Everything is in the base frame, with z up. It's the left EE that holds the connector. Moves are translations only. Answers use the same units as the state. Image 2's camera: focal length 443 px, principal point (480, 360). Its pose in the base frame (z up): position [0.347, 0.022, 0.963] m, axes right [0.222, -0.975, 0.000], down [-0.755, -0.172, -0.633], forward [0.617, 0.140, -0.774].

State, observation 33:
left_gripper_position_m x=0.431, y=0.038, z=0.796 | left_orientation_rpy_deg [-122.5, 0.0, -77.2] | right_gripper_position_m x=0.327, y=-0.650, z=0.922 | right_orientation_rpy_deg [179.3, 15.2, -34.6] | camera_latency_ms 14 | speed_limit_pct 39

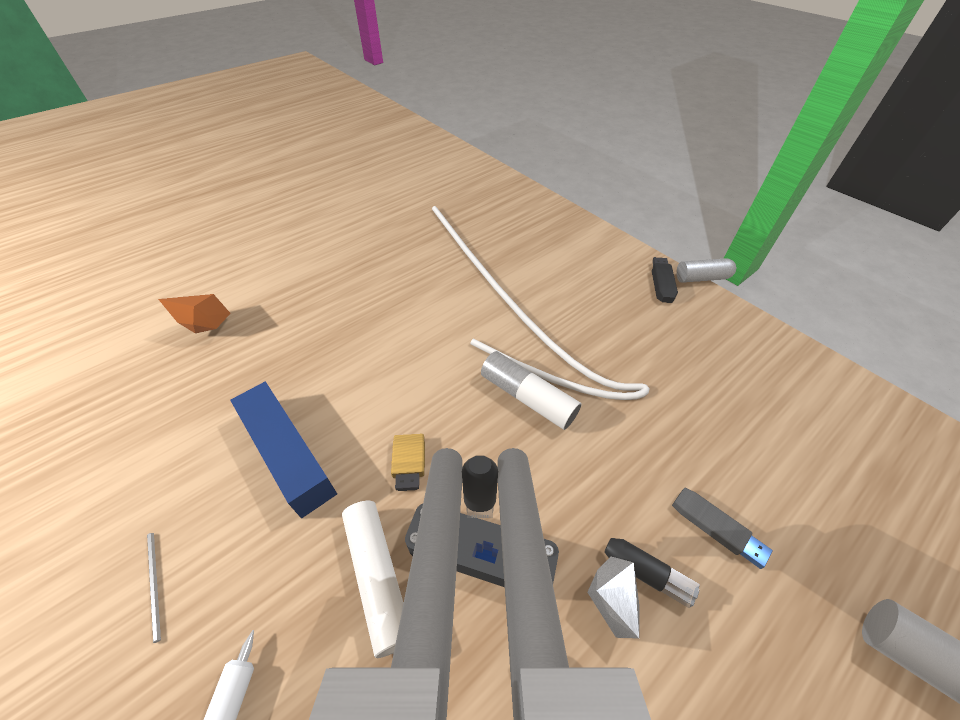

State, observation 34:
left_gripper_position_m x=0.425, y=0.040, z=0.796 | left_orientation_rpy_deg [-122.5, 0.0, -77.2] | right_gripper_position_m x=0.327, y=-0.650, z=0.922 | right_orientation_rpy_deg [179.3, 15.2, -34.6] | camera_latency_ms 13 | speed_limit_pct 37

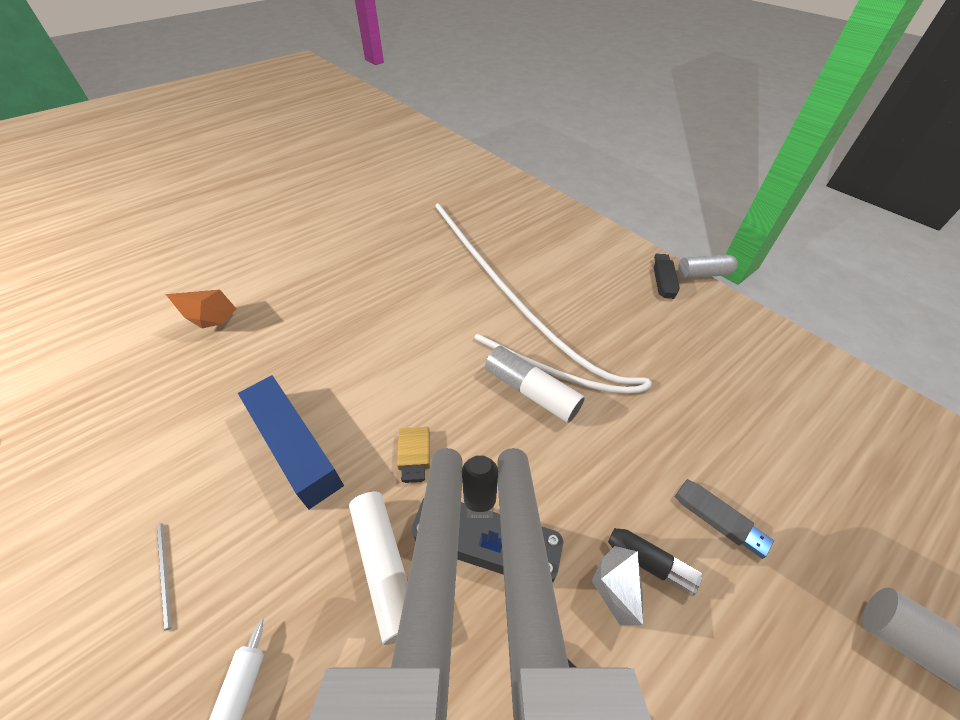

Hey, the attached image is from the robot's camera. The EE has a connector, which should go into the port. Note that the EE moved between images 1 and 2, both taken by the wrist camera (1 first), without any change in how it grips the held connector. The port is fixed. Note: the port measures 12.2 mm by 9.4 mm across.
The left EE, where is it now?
x=0.425, y=0.040, z=0.796
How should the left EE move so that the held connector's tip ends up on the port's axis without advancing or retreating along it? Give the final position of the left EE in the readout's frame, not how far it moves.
x=0.425, y=0.034, z=0.796
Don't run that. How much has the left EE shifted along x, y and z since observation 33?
x=-0.006, y=0.002, z=0.000
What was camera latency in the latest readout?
13 ms
